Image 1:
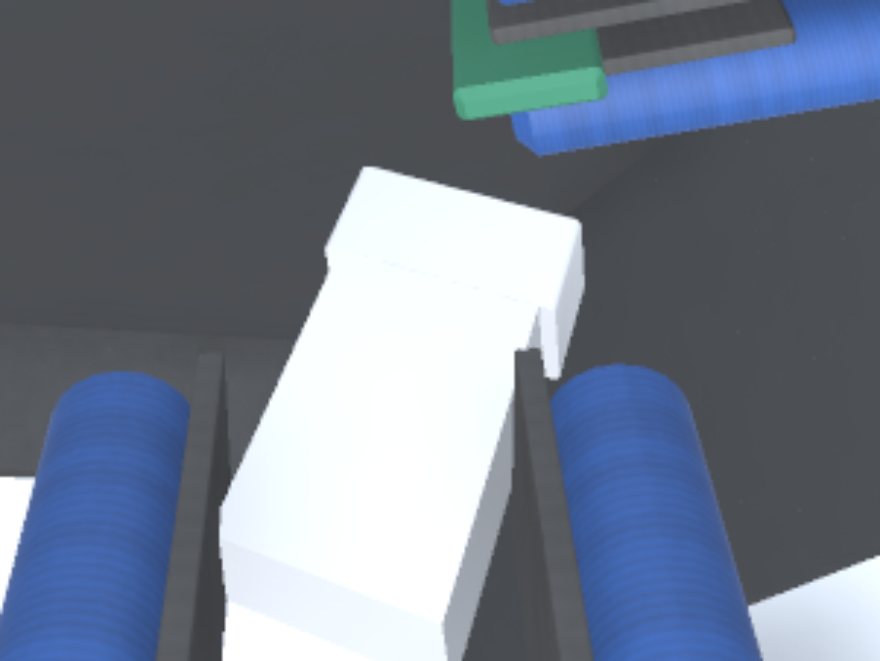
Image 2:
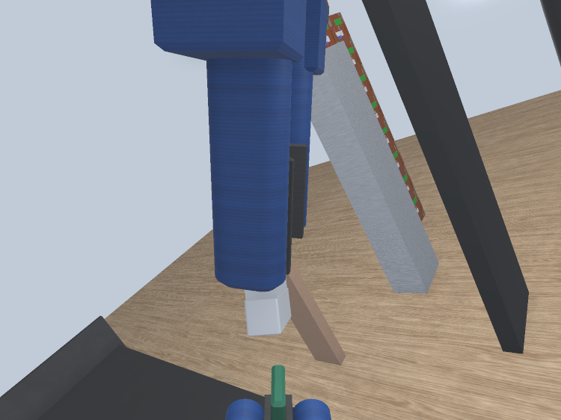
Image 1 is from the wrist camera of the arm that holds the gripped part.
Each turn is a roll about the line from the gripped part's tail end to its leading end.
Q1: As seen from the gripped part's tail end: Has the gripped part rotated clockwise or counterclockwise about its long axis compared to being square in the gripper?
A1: counterclockwise
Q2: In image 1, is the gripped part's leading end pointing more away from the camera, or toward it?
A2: away
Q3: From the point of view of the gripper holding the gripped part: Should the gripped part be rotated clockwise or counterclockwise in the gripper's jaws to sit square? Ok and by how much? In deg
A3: clockwise, 6°
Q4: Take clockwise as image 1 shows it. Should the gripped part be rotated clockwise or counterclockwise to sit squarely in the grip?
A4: clockwise
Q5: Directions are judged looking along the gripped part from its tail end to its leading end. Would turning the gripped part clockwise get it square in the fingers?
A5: yes
